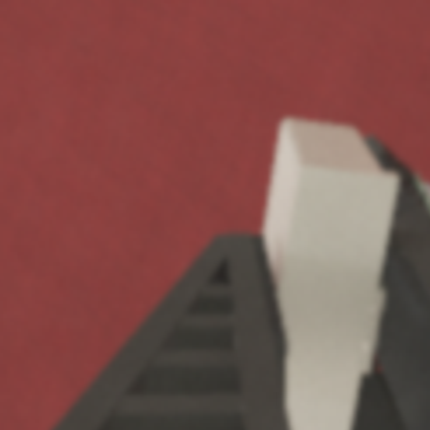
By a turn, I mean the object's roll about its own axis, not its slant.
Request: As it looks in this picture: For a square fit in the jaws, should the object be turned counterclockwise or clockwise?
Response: Counterclockwise

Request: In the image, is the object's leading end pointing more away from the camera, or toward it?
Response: Away
